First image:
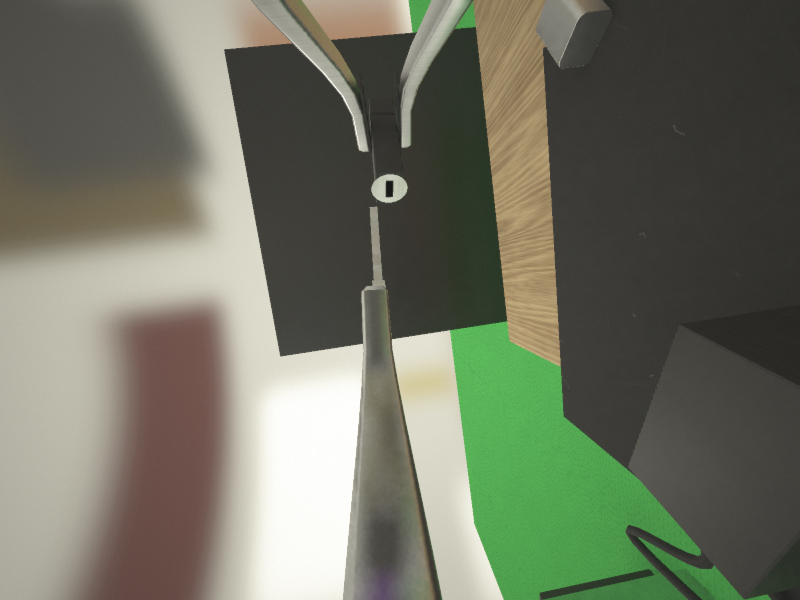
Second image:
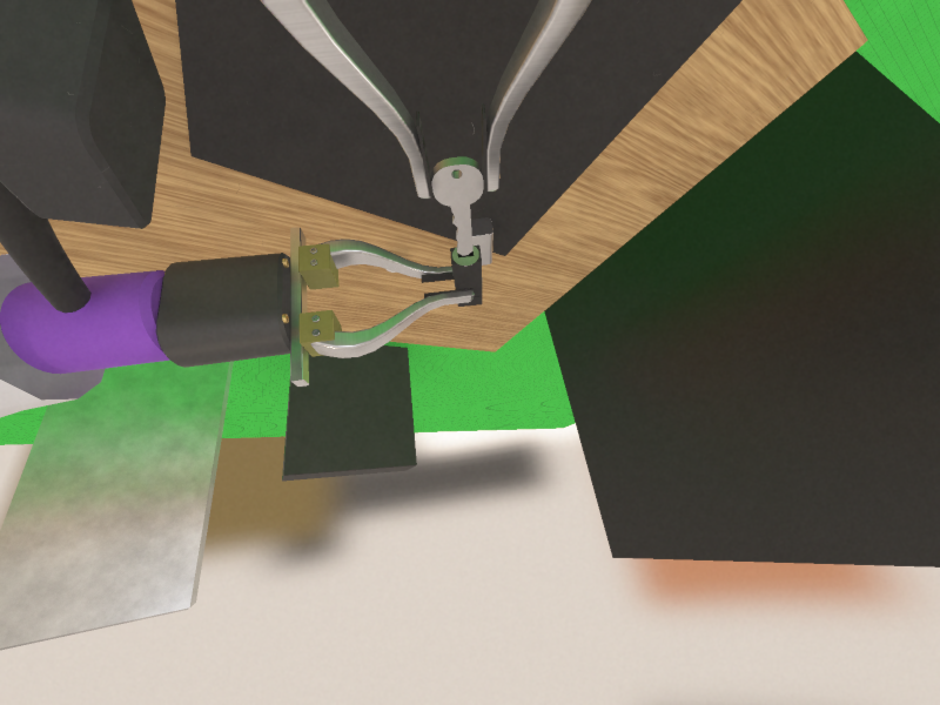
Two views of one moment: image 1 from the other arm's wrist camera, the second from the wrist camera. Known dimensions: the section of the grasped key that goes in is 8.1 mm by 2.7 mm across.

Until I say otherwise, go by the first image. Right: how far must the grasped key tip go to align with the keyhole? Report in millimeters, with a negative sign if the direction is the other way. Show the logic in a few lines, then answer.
Tip at [373, 209], keyhole at [389, 189]
Gap along the axis ≈ 10.4 mm
Pushed straight in, it lands at [371, 188]
Its miss has a component of 17.6 px left
Scale that way ≈ 2.57 px/mm
Offset = 17.6 / 2.57 = 6.8 mm
So: 6.8

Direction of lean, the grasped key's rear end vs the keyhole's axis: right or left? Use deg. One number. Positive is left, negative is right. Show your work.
Tip at [373, 209]
30 mm back along its center line: [377, 278]
If it were straight, that would be at [379, 278]
The difference has a component of 1.2 px left
At about 3.06 px/mm, that's 1.2 / 3.06 = 0.4 mm
Its rear end leans asin(0.4 / 30) = 1° that way, so its tip points right
So: 1

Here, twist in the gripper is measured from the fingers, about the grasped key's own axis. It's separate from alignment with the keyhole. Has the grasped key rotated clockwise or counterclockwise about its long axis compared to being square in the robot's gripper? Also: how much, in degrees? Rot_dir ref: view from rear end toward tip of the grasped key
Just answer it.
0°

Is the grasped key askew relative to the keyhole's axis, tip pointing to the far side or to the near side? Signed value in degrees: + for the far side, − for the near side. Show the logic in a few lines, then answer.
If it were straight, the grasped key would be seen about 47° from end-on
It's seen about 46° from end-on
Its rear end leans 47 - 46 = 1° to the near side, so its tip points to the far side
So: 1

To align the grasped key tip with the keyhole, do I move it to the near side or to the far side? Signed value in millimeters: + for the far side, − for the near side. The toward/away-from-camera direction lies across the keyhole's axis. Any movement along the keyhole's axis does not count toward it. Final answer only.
1.0
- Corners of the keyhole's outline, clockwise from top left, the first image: [385, 180], [393, 180], [393, 197], [385, 197]
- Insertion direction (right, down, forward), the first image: [-0.10, -0.89, 0.44]
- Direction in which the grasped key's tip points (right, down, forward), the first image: [-0.09, -0.89, 0.44]
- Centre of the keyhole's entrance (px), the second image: [465, 254]
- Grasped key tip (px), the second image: [464, 253]
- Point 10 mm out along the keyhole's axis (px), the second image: [464, 242]
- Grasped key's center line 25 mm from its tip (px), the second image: [461, 216]
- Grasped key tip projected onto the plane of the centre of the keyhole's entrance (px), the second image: [465, 265]

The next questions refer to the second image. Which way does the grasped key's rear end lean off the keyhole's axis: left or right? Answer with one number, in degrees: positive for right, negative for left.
0

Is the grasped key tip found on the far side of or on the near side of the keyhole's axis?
Near side

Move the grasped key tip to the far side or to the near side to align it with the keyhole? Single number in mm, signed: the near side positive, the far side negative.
-6.9
